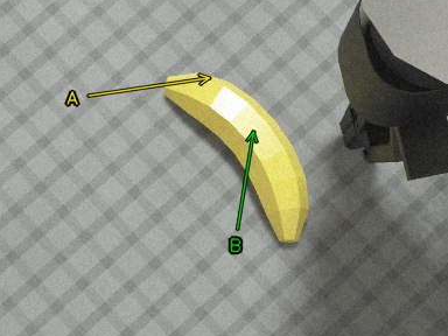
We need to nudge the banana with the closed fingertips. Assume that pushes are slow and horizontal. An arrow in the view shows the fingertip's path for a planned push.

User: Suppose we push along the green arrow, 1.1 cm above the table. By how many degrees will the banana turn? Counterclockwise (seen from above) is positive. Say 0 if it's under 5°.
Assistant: 24
